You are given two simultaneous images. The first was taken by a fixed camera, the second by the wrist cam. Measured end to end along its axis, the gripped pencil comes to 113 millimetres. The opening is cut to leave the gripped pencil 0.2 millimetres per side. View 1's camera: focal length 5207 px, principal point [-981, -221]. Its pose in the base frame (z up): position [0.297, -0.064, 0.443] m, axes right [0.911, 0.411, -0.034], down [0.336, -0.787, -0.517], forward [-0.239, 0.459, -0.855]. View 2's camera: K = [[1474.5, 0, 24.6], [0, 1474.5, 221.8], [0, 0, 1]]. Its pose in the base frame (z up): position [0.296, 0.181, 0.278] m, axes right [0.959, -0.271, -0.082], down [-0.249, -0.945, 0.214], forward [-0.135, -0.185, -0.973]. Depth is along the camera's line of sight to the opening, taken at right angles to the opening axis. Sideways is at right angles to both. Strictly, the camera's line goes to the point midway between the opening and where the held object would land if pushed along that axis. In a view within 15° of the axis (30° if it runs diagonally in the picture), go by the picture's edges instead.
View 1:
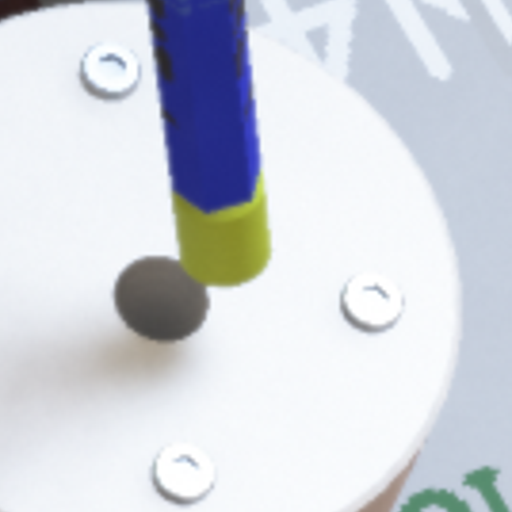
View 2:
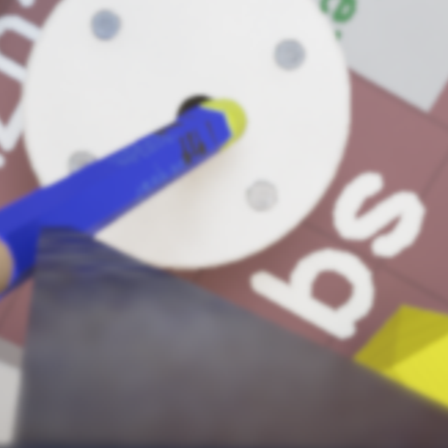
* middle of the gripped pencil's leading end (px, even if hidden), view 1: [226, 257]
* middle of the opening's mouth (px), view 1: [161, 298]
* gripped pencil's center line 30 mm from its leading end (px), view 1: [199, 36]
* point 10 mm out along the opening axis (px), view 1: [179, 246]
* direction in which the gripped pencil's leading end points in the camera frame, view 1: [0.24, 0.65, 0.72]
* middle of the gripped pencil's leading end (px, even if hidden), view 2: [225, 120]
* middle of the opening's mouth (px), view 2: [199, 117]
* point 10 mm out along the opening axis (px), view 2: [201, 127]
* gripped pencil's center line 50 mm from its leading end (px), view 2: [134, 173]
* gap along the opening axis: 10.7 mm
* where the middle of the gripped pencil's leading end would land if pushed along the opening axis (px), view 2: [222, 110]
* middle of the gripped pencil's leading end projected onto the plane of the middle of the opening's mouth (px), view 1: [205, 312]
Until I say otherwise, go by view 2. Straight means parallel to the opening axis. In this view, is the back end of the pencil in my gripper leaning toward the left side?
Yes
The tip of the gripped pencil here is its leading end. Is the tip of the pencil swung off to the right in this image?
Yes.
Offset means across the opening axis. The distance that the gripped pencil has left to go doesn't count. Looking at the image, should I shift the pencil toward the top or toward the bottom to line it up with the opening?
Shift it toward the bottom of the image.
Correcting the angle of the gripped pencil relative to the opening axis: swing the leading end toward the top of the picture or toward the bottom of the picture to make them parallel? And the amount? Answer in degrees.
up, 0.3 degrees
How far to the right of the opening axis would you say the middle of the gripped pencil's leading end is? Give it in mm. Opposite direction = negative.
+3.6
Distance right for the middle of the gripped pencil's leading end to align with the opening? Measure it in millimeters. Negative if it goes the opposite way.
-3.6
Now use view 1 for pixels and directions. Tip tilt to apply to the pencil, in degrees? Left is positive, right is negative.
+15.1°
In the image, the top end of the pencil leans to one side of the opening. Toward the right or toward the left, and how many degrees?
Toward the left, 15.1°
